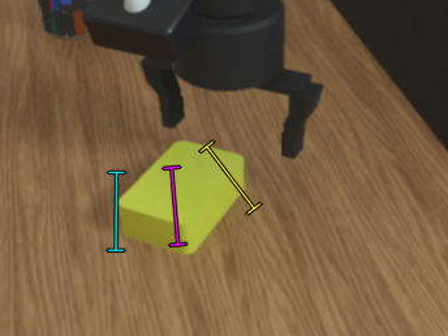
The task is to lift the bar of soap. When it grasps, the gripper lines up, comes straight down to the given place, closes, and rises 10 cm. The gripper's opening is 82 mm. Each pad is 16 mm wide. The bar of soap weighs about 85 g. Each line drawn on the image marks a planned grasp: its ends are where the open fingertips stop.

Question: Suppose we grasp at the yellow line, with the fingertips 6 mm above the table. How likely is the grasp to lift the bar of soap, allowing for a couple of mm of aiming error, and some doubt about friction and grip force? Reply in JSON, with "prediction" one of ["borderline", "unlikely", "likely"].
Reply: {"prediction": "unlikely"}
